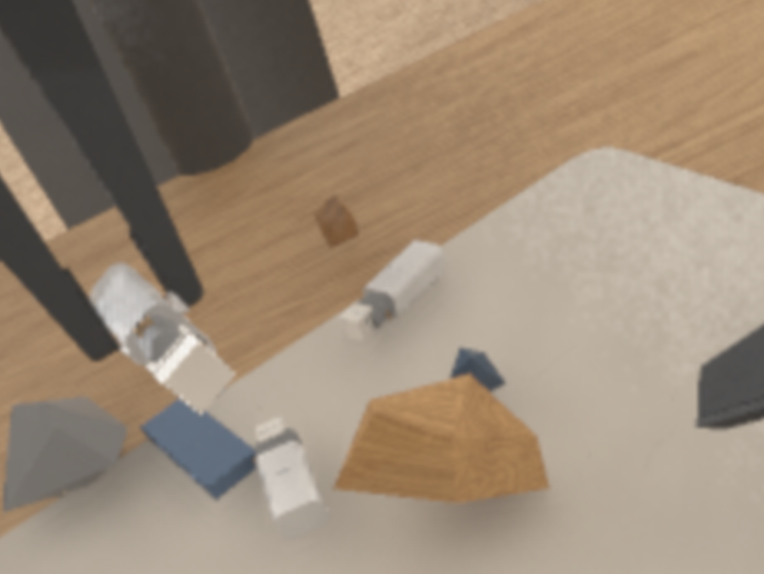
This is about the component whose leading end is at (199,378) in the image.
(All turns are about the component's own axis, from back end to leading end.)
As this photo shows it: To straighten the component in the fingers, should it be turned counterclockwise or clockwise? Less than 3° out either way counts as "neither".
clockwise
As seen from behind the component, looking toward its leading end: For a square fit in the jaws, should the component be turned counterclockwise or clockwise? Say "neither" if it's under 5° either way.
counterclockwise
